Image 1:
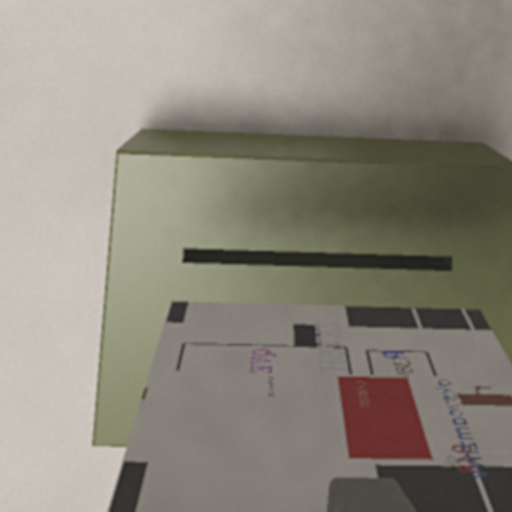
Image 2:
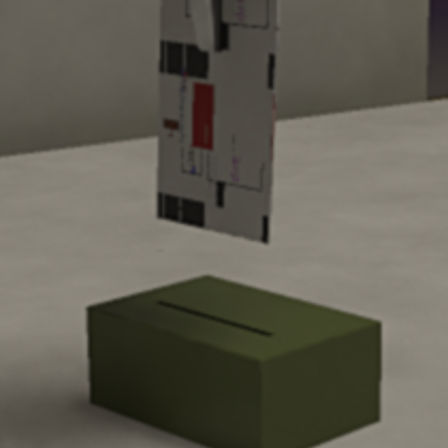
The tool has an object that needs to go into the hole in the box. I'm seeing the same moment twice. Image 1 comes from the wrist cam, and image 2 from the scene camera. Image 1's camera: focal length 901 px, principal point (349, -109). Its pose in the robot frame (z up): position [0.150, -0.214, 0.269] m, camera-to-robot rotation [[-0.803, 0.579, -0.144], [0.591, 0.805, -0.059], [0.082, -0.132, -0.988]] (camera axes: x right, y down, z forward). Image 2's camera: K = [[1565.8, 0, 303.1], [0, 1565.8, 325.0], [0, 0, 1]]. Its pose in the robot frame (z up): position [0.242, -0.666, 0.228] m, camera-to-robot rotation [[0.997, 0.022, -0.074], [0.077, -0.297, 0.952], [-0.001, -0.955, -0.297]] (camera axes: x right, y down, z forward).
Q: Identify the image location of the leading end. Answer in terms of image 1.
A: (327, 307)

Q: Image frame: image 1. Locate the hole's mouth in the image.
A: (319, 259)

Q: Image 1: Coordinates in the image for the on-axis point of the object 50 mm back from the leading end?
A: (350, 471)

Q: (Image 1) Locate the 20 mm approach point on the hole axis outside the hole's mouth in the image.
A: (324, 289)

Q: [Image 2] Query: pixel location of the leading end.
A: (211, 230)

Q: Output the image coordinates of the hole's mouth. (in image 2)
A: (212, 318)

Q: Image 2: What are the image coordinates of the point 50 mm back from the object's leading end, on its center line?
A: (215, 78)

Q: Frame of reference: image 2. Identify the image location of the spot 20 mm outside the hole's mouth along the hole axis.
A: (211, 260)

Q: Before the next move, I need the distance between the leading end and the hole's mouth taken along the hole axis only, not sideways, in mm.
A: 30.1 mm

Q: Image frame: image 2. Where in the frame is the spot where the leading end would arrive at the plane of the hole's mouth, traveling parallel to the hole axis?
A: (213, 317)

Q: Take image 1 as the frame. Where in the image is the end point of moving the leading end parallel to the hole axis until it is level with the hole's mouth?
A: (318, 260)

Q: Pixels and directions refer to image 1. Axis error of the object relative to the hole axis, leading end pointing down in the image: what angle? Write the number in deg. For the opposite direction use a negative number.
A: -4

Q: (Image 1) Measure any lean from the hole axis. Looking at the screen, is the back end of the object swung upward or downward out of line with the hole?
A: downward

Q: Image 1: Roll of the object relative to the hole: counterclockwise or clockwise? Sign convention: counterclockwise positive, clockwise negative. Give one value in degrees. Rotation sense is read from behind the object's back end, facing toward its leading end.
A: 0
